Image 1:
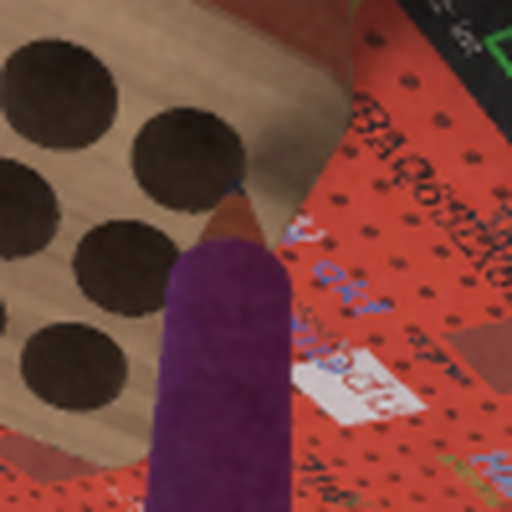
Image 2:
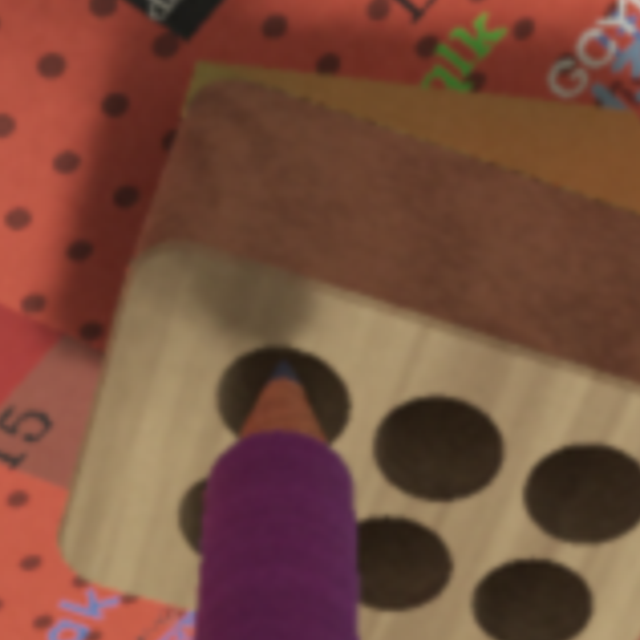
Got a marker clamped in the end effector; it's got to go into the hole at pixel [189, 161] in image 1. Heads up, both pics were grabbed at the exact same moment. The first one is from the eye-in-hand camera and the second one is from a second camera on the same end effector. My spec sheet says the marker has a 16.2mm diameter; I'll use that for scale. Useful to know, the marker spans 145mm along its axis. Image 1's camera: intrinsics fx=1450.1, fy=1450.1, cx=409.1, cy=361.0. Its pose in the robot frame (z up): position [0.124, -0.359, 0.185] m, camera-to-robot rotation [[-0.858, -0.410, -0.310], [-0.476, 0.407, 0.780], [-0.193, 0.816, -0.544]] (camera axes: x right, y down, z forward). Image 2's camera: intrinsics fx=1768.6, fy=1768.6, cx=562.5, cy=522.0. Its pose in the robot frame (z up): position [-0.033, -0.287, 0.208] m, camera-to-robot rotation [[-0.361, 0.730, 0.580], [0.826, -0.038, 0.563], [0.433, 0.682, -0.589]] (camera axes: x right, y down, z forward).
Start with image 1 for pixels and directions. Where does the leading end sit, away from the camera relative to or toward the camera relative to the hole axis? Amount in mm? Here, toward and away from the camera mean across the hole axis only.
0.7 mm away

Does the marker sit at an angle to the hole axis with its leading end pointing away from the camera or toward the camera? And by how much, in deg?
6° toward

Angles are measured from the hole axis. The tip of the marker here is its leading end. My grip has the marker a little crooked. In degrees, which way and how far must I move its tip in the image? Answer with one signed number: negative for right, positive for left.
-2°
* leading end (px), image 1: (235, 183)
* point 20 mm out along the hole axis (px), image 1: (176, 224)
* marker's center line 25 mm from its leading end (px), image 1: (230, 283)
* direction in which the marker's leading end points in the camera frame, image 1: [-0.06, -0.63, 0.78]
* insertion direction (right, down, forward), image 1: [-0.05, -0.54, 0.84]
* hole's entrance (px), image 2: (283, 403)
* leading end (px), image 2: (284, 368)
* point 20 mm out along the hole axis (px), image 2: (263, 500)
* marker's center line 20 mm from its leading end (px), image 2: (281, 460)
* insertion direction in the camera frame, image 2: [-0.01, -0.62, 0.78]
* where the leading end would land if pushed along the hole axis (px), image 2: (286, 355)
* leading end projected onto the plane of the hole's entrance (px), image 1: (236, 174)
